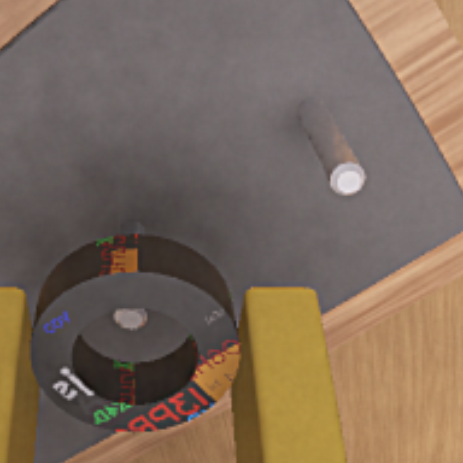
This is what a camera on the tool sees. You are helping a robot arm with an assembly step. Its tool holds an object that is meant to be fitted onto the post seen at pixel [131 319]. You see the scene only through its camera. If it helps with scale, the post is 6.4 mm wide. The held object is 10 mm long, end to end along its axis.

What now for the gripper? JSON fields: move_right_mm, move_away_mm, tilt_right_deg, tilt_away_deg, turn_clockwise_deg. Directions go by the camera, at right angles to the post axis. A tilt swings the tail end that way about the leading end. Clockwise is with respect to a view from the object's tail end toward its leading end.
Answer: {"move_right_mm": -0.7, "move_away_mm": 19.6, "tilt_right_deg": 0, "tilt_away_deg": 0, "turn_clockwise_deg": 0}

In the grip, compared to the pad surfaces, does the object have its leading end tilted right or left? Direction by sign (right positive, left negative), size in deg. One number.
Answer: 0.0
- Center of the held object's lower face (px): [135, 317]
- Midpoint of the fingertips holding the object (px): [135, 330]
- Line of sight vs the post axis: 38.0°
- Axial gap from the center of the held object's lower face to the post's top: 25 mm
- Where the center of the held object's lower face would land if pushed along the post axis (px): [135, 233]
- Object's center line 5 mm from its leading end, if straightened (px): [135, 338]
